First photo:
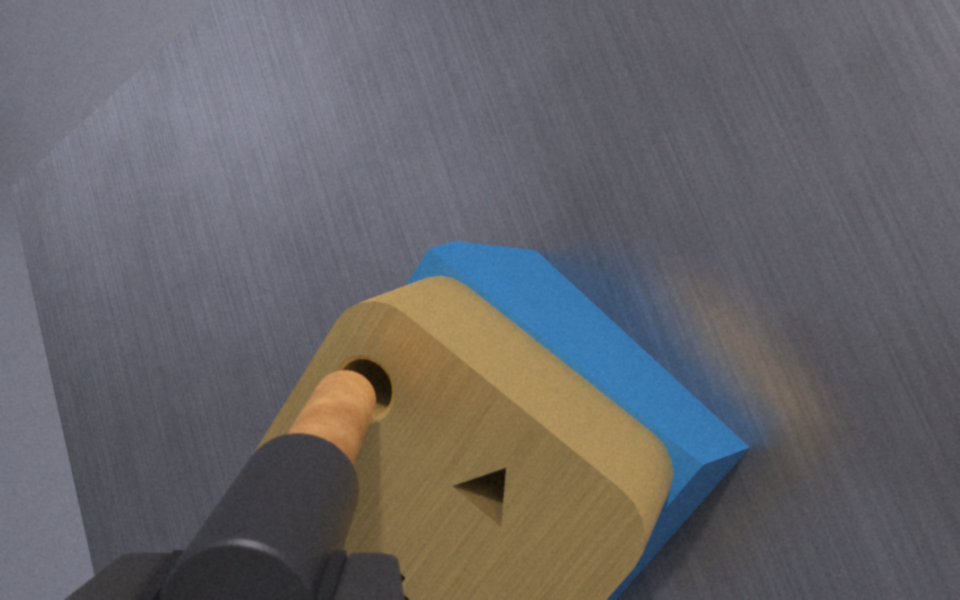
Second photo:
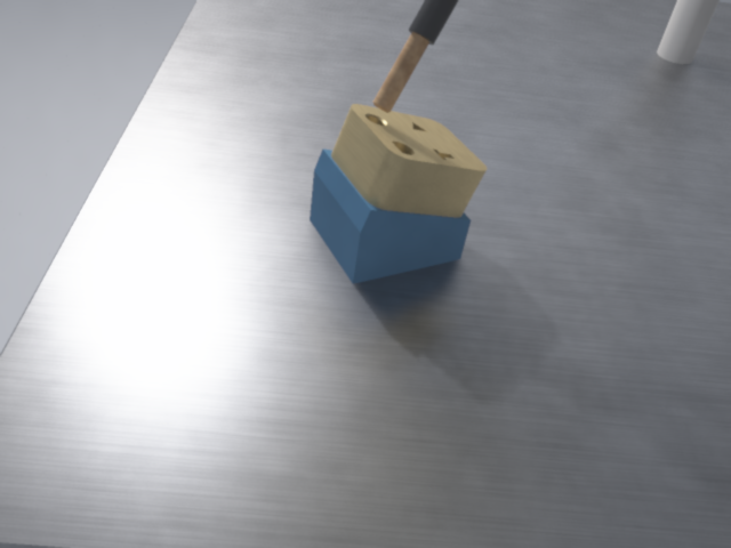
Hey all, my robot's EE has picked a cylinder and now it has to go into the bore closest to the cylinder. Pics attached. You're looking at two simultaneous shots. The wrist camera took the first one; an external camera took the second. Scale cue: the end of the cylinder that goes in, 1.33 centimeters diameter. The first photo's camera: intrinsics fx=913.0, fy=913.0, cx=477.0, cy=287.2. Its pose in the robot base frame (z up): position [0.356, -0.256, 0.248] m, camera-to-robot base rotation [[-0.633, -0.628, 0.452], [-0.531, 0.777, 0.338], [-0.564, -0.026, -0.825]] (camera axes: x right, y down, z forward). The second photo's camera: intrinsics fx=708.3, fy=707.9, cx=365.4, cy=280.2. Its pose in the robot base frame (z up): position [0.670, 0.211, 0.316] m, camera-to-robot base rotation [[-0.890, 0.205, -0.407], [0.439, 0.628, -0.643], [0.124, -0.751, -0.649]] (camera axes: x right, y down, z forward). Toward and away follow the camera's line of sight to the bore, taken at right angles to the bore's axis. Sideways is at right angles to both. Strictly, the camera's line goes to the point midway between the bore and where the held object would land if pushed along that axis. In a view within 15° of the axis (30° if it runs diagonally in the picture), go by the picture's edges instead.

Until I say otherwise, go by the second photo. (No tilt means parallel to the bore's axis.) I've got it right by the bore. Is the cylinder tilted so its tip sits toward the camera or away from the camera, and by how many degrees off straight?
Tip toward the camera, 19.8°

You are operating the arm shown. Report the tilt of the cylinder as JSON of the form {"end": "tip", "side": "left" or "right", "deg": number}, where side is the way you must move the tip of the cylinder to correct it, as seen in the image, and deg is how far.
{"end": "tip", "side": "right", "deg": 6.0}

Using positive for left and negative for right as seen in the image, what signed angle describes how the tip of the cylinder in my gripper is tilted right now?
6.0°

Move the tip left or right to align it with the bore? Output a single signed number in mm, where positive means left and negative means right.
-0.1

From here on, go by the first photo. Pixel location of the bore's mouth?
(362, 389)

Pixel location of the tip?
(346, 398)

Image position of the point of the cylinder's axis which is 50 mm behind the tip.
(302, 484)

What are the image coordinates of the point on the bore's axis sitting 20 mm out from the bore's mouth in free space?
(317, 415)

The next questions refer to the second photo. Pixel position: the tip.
(380, 109)

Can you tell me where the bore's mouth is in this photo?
(376, 119)

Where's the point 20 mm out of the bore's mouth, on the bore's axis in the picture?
(388, 92)

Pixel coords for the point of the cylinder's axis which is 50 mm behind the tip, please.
(419, 40)

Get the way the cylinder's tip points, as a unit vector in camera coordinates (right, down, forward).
[-0.50, 0.85, 0.17]

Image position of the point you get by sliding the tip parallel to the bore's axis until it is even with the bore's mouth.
(375, 119)

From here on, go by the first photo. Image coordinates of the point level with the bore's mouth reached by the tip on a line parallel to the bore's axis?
(362, 388)

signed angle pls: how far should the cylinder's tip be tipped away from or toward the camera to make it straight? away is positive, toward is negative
-18.0°

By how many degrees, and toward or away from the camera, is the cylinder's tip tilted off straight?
18.0 degrees, away from the camera.

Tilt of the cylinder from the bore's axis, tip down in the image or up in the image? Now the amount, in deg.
Up, 10.2 degrees
